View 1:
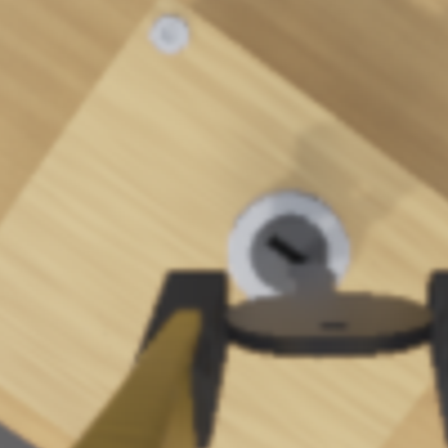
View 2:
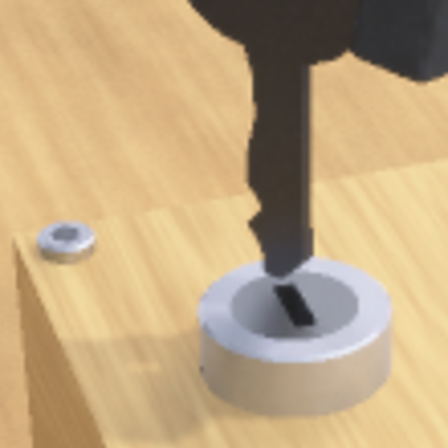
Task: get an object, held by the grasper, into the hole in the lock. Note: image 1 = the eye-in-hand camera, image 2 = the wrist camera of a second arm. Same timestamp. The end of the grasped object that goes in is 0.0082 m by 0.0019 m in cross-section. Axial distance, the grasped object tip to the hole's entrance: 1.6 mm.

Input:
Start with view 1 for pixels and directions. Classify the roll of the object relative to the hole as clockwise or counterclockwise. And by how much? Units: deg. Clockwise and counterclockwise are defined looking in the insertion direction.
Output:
37.0° counterclockwise
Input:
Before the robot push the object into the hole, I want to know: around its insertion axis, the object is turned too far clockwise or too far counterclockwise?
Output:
Too far counterclockwise
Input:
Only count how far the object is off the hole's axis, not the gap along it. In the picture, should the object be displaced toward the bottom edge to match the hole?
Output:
No
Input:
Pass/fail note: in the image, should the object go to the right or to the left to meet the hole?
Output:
To the left
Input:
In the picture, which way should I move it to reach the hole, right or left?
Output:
left
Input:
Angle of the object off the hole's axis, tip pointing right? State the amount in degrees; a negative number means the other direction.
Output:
0.7
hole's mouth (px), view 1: (289, 253)
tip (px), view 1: (312, 268)
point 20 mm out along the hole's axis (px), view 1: (294, 275)
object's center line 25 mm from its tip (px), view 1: (321, 297)
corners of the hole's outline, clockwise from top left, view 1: (273, 232), (314, 262), (305, 274), (264, 244)
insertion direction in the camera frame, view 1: [-0.08, -0.15, 0.98]
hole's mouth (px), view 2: (294, 305)
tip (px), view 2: (277, 272)
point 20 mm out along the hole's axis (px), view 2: (291, 144)
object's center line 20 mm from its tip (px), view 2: (275, 112)
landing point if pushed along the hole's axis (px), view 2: (278, 285)
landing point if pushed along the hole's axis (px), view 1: (312, 266)
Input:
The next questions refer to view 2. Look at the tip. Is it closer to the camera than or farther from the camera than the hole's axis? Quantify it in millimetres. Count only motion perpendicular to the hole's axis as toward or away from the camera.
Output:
4 mm farther
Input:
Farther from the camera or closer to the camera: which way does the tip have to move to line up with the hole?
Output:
closer
